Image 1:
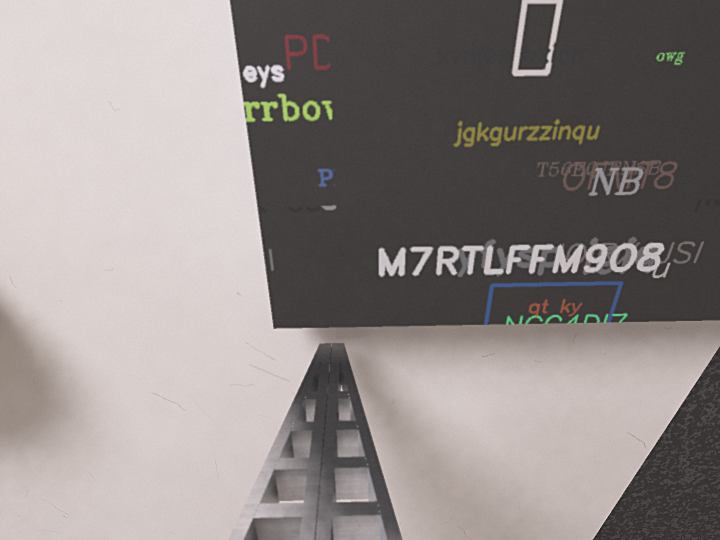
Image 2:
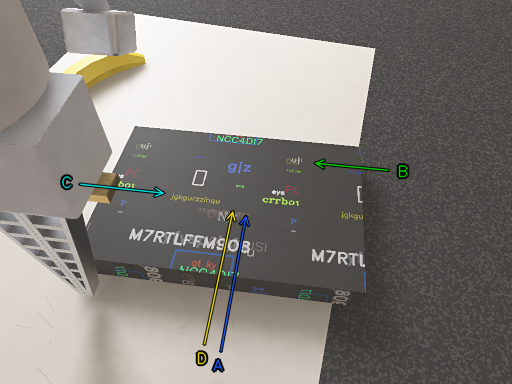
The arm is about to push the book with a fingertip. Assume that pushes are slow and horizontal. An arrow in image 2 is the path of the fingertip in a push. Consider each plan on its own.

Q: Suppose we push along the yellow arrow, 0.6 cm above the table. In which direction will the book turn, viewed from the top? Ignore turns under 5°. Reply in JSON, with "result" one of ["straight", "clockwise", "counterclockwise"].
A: {"result": "straight"}

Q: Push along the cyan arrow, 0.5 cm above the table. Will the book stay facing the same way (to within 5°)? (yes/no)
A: yes
